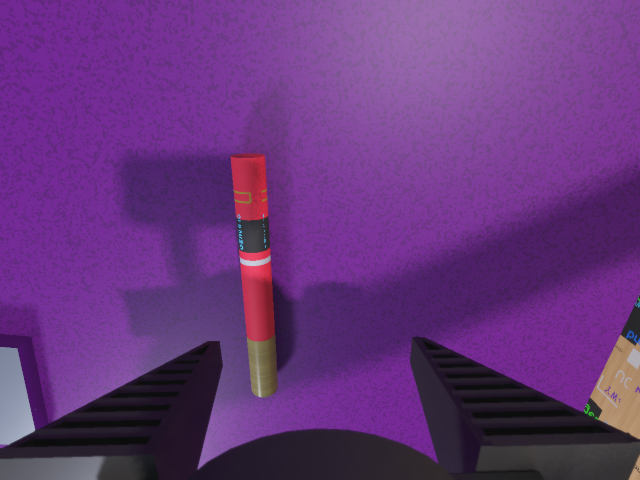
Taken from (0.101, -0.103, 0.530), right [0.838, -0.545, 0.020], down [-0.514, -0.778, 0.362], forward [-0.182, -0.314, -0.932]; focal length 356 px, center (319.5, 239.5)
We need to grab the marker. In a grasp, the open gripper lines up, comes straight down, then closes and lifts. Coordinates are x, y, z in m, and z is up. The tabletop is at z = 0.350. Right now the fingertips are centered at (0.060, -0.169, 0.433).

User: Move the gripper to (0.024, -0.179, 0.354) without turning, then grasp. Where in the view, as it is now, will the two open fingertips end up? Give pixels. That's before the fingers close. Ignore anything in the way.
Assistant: (217, 302) and (328, 300)

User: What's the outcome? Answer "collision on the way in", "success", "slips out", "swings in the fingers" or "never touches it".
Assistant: success

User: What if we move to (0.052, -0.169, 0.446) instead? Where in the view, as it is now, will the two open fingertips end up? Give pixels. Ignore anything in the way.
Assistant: (192, 392) and (400, 387)

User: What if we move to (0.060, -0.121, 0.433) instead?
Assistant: (116, 241) and (334, 237)

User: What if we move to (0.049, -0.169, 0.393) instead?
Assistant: (224, 303) and (366, 300)

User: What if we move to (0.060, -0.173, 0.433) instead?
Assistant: (230, 362) and (417, 358)
